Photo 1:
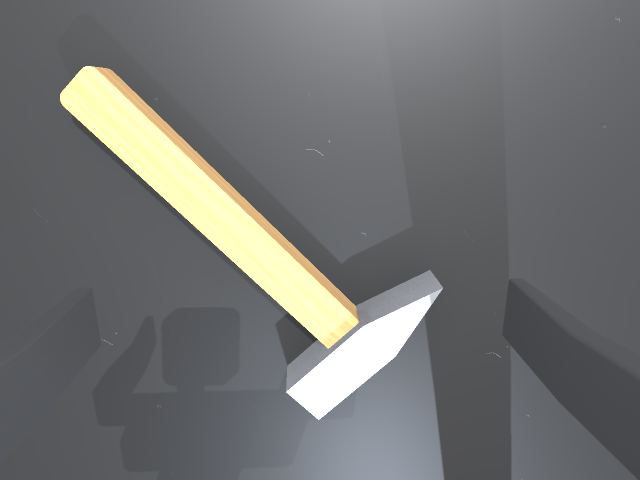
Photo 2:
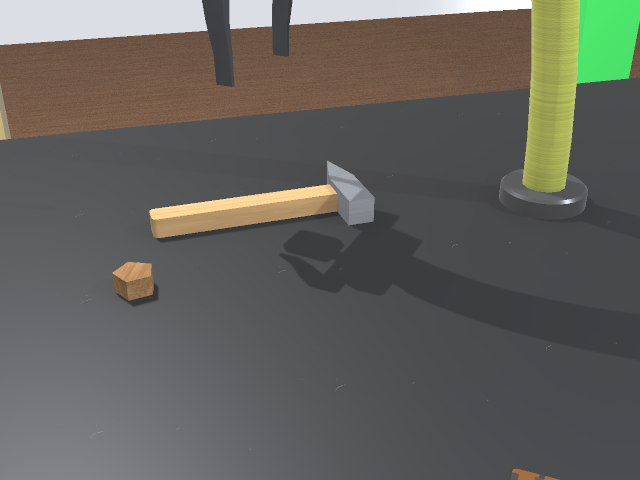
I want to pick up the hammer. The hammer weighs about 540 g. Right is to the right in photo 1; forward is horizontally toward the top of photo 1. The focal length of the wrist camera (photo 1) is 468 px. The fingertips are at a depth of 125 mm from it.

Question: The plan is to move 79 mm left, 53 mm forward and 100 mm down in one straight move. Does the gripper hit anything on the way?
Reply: No.

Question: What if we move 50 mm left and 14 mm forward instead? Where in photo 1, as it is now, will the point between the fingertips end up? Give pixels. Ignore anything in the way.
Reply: (104, 266)

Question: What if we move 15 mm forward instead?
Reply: (303, 260)
